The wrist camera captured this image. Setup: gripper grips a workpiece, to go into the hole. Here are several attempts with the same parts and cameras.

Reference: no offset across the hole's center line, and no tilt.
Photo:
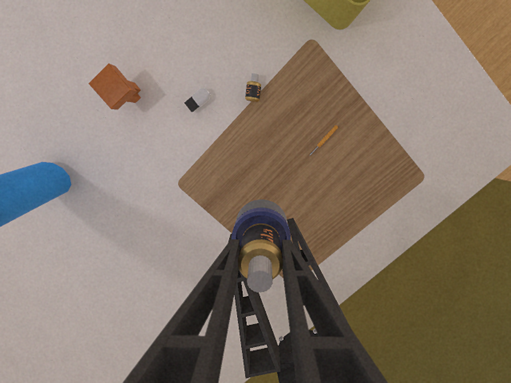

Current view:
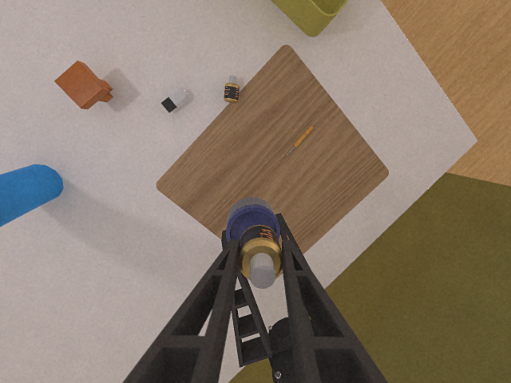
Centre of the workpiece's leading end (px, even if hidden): [258, 241]

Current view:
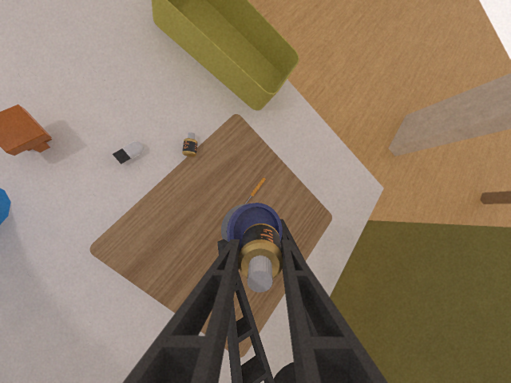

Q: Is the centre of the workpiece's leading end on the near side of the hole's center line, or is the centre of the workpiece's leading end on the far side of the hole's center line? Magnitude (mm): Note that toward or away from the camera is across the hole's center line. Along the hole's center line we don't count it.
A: 1.6 mm to the far side
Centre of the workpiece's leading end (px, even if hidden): [261, 239]

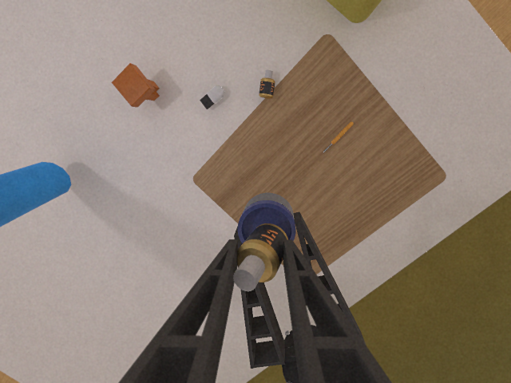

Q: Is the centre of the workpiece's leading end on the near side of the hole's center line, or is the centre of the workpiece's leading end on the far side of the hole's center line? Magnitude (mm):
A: 3.3 mm to the far side
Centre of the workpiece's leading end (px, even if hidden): [271, 239]

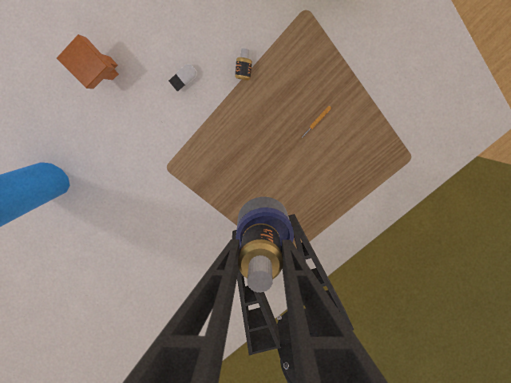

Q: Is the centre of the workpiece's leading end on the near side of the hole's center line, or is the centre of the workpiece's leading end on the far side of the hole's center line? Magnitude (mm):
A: 1.2 mm to the near side
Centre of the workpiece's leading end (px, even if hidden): [261, 239]

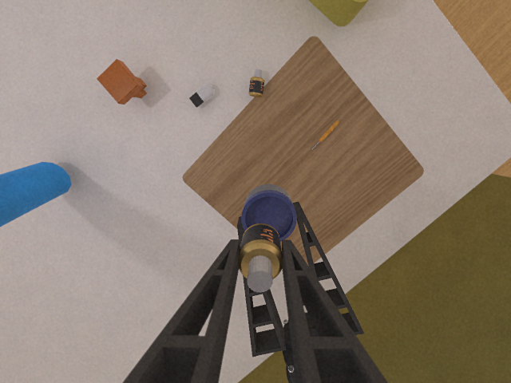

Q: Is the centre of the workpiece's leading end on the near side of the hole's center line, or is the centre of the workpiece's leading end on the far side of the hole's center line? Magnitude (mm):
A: 8.6 mm to the far side
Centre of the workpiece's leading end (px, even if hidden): [261, 239]

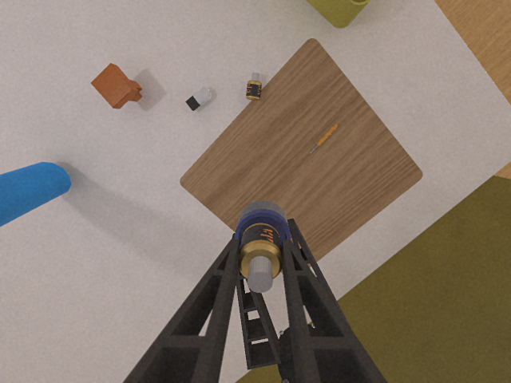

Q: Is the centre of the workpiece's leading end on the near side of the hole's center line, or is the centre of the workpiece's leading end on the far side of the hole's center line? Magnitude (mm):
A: 3.5 mm to the near side
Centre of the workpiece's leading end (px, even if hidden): [260, 238]

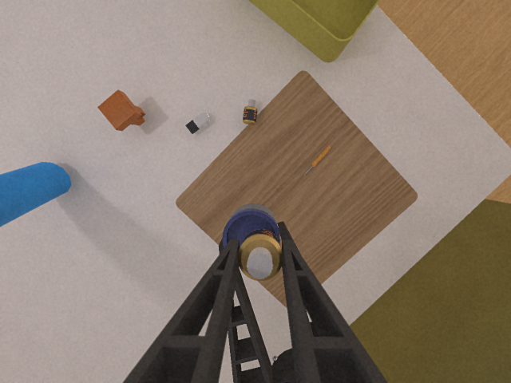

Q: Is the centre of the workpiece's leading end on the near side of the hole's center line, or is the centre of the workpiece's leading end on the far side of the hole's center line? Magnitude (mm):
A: 3.3 mm to the far side
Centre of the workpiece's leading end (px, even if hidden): [261, 247]
